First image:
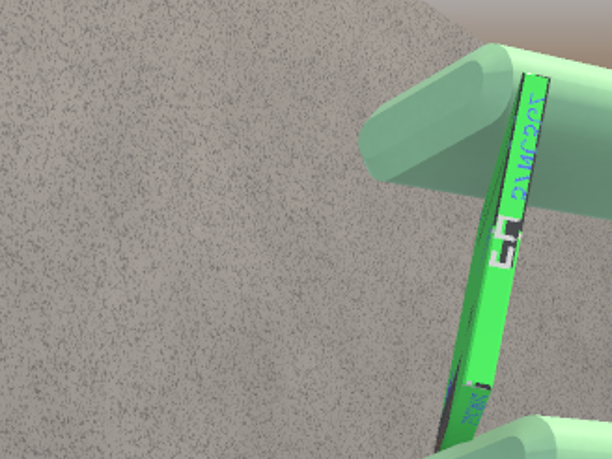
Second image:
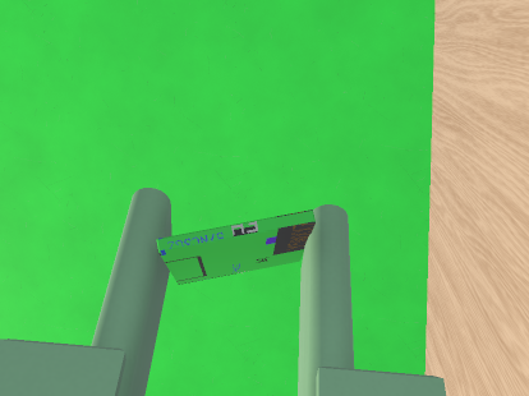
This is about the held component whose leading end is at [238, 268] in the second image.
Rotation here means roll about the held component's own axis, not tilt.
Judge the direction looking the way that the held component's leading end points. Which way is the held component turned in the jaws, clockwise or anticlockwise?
anticlockwise
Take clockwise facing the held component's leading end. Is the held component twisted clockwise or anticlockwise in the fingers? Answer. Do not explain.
clockwise
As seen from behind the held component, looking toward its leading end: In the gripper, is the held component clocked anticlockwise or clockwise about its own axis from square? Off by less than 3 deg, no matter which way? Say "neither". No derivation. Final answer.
anticlockwise
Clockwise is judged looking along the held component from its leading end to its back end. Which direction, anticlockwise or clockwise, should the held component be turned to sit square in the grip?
anticlockwise
